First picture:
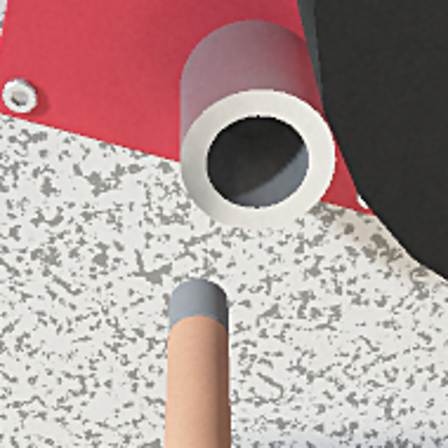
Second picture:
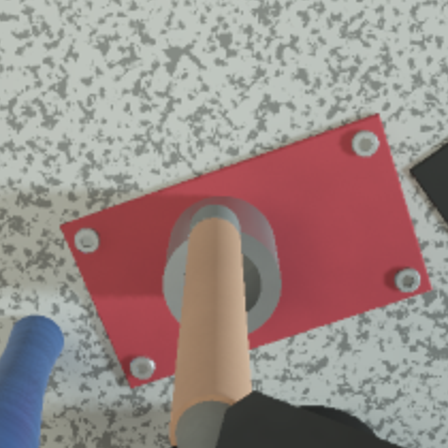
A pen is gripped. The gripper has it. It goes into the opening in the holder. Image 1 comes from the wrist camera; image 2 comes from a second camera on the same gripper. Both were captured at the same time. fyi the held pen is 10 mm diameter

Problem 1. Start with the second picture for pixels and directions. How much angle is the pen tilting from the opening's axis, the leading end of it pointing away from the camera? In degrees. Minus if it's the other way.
1

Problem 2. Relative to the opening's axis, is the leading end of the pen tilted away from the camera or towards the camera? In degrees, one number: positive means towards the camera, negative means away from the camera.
-1

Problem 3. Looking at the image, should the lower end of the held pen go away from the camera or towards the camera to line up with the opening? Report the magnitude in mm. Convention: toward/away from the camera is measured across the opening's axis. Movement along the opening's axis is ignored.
19.1 mm away

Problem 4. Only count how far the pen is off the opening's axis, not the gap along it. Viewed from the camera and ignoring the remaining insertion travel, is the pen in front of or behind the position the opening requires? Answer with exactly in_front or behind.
in_front
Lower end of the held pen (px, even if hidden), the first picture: (198, 298)
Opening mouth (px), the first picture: (257, 163)
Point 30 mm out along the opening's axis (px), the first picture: (267, 265)
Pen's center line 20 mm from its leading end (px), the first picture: (198, 376)
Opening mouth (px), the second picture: (222, 285)
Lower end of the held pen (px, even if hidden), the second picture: (214, 227)
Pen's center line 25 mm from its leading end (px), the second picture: (214, 266)
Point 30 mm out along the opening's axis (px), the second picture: (222, 340)
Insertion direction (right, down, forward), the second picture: [0.00, -0.35, 0.94]
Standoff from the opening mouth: 16.9 mm
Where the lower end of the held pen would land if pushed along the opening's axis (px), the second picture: (215, 204)
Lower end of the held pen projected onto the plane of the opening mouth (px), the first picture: (197, 242)
